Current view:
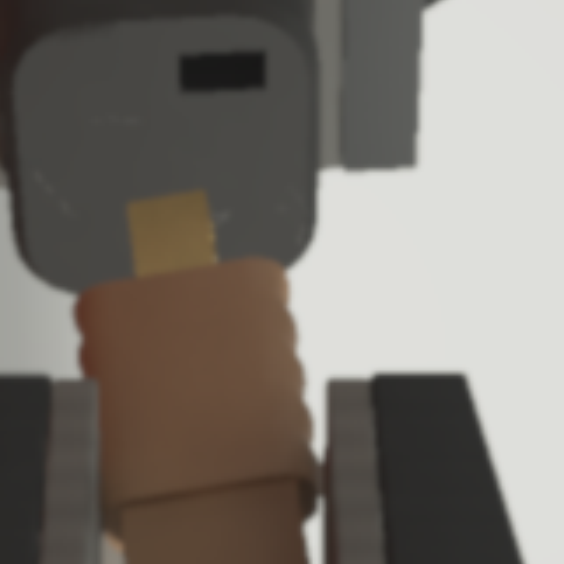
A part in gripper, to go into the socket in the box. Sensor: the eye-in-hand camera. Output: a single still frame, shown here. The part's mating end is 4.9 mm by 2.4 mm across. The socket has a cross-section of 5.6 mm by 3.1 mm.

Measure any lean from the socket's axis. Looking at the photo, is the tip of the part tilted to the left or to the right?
To the left.
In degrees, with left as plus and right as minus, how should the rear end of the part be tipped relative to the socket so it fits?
+2°
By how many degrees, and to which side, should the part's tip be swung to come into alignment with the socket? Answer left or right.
2 degrees, right
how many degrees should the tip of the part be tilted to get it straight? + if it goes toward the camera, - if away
-8°
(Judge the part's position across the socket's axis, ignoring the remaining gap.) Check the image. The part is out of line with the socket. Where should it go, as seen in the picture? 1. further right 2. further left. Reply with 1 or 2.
1
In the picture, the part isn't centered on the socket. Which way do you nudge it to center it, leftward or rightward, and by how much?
Rightward, 4.3 mm
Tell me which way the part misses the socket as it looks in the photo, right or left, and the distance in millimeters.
Left, 4.3 millimeters
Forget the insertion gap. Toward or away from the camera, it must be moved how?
Toward the camera
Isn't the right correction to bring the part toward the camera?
Yes
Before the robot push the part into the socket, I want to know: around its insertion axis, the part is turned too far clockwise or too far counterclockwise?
Too far counterclockwise
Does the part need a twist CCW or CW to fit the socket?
It needs a 7° twist CW.
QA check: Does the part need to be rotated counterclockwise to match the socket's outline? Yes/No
No
